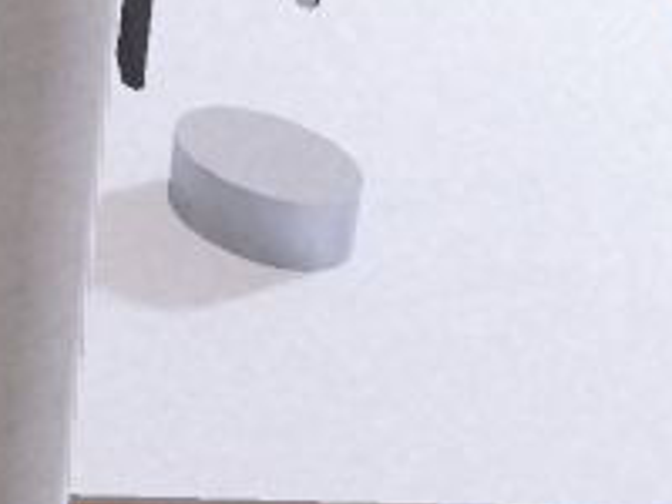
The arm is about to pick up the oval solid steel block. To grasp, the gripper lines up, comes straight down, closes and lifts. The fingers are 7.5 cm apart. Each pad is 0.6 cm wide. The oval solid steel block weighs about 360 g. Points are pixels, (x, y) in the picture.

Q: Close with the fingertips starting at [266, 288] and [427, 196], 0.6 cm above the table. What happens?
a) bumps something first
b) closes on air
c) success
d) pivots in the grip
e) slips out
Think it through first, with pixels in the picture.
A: Way in: clear.
The fingers overlap it by 1.7 cm from their tips.
They meet a corner or a slope.
That's too steep for friction to hold.
Answer: e
